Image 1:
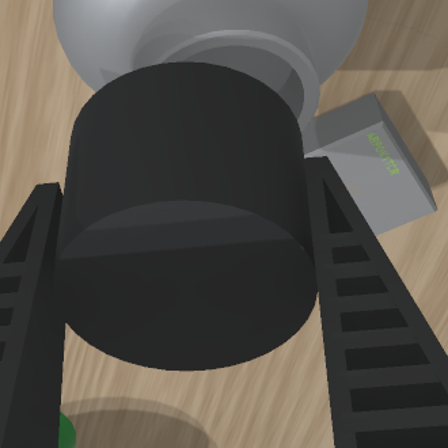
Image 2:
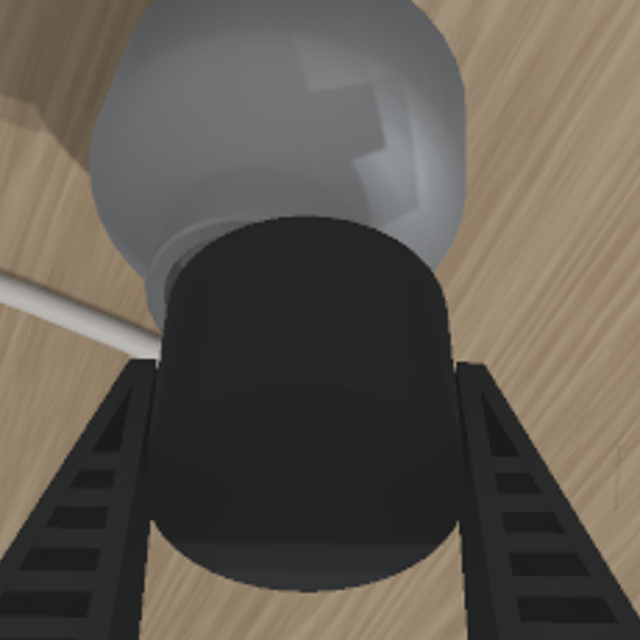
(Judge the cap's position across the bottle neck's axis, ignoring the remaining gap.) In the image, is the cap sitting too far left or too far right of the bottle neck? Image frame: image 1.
Left
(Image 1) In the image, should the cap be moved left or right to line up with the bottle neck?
Right
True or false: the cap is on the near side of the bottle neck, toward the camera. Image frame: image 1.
False
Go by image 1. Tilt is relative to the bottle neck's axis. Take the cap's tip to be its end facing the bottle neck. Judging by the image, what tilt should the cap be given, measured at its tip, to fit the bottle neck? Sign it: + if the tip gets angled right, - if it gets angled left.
-5°
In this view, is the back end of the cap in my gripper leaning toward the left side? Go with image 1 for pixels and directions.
Yes
